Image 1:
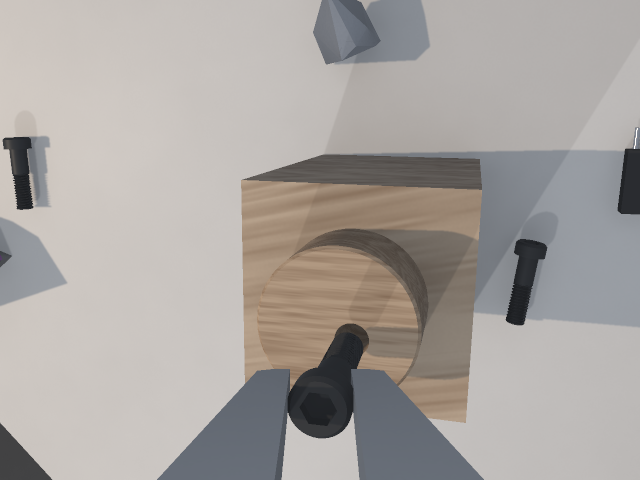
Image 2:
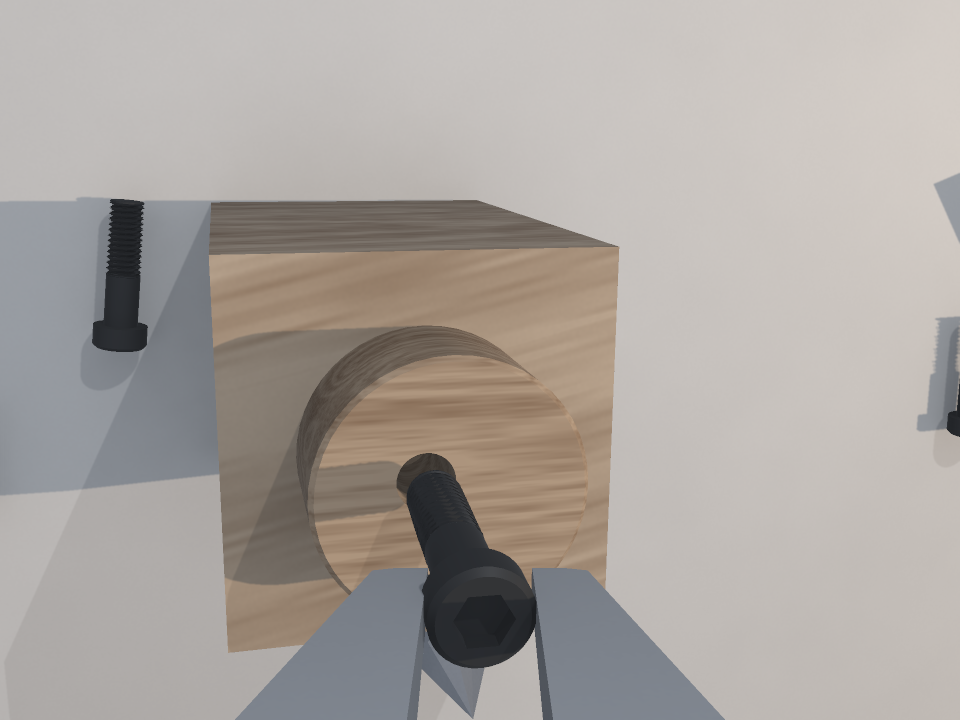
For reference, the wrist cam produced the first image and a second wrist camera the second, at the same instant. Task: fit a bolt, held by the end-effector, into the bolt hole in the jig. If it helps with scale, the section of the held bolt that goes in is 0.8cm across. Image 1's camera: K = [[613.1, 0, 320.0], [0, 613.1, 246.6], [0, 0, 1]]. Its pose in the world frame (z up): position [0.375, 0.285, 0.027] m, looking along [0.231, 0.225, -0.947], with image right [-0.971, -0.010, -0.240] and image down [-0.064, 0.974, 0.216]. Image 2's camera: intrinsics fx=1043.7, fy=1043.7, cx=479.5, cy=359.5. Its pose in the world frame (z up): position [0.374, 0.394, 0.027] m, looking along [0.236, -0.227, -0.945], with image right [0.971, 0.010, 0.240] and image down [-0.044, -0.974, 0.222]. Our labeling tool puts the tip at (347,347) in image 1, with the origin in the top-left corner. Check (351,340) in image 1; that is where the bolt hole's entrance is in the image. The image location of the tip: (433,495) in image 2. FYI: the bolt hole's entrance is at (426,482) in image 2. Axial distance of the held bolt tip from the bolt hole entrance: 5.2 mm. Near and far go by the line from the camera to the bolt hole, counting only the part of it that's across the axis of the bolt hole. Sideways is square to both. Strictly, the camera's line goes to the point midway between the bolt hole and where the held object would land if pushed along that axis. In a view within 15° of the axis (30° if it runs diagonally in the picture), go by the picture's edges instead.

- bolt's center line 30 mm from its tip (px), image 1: (323,398)
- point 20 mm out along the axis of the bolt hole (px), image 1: (334,373)
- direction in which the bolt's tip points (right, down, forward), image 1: [0.20, -0.17, 0.97]
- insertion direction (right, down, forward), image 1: [0.24, -0.22, 0.95]
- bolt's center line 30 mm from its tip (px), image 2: (475,599)
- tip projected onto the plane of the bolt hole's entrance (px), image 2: (426,482)
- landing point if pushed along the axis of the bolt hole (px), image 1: (351,339)

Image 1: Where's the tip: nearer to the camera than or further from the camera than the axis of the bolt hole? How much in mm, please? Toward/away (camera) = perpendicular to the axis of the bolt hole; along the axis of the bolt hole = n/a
nearer, 0.1 mm

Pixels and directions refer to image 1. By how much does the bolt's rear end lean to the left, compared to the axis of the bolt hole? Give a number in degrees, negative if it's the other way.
-1

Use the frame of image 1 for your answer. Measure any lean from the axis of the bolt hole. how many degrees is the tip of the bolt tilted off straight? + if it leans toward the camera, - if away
-4°

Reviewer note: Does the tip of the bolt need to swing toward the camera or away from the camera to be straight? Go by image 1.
The tip needs to swing 4° toward the camera.
